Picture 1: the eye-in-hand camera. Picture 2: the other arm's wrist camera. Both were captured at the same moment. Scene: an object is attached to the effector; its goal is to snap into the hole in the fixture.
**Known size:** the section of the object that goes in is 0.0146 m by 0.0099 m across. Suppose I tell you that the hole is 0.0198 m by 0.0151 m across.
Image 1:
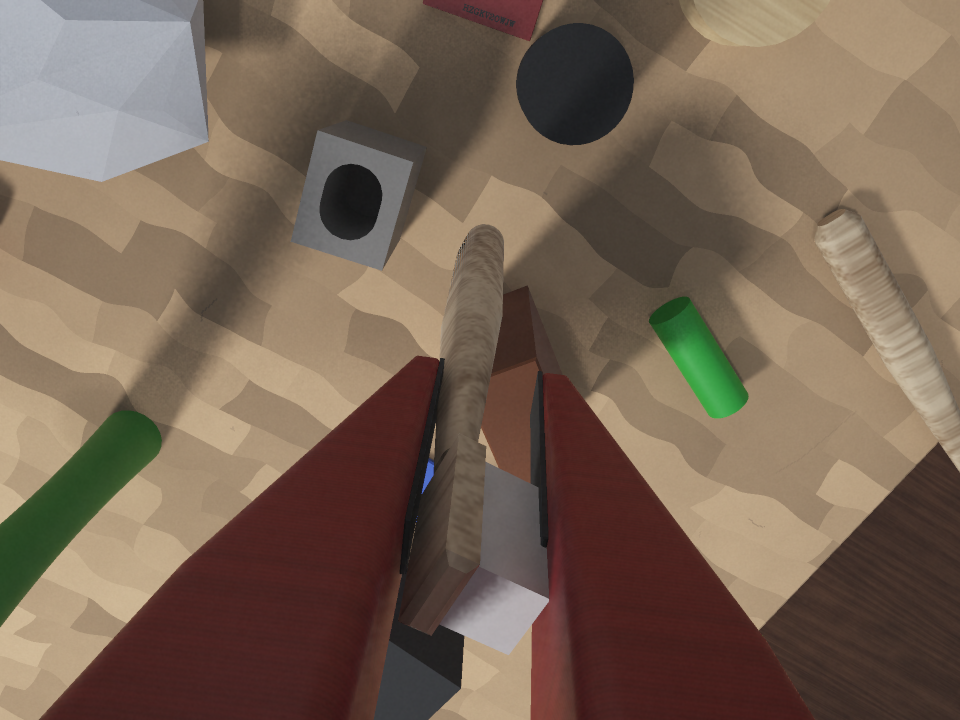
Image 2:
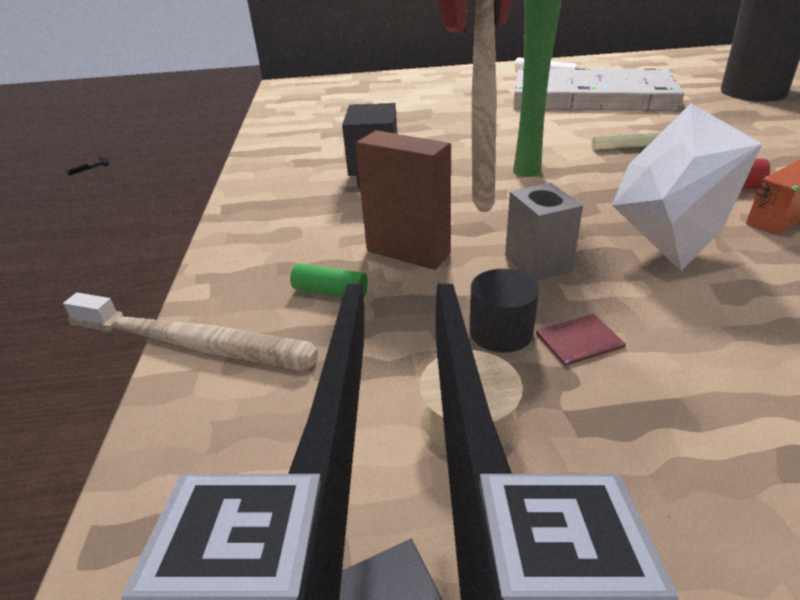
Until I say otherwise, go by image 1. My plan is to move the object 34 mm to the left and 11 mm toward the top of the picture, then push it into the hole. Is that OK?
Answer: Not yet. Swing the object's tail end 3.4° toward the top of the picture, pivoting on its leading end. Roll it 10.7° anticlockwise, as seen from its tail end. Then make that move, and slide it straight in.
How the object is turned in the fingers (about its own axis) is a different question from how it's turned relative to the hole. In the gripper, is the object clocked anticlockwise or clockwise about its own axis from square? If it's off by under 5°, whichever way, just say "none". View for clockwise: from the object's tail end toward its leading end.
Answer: clockwise
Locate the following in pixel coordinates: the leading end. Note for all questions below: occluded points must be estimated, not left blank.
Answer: (480, 246)
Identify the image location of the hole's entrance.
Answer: (350, 202)
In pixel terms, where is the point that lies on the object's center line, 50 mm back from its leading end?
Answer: (472, 314)
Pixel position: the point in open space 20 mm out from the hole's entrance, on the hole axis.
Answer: (335, 216)
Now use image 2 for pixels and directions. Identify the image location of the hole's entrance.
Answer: (545, 198)
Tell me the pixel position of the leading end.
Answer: (483, 208)
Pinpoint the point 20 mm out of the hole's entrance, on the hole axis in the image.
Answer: (549, 161)
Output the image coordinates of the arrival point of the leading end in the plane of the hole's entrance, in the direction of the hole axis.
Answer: (483, 211)
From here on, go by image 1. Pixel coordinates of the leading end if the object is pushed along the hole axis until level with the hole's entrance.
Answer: (480, 245)
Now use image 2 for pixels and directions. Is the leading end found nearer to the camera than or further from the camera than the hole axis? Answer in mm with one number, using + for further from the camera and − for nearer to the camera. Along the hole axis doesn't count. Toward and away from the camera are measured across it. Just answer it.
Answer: -18
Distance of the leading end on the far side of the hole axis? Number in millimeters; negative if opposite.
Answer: -18
